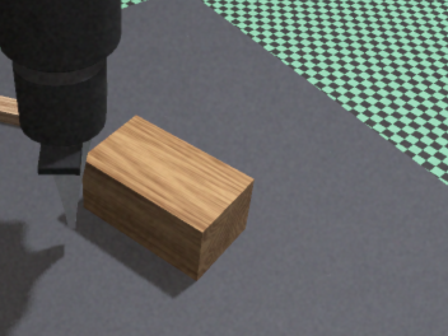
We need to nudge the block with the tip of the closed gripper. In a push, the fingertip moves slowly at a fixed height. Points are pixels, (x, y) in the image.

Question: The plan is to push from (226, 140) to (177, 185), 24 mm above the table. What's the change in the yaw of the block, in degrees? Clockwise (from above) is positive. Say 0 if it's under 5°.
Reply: 0
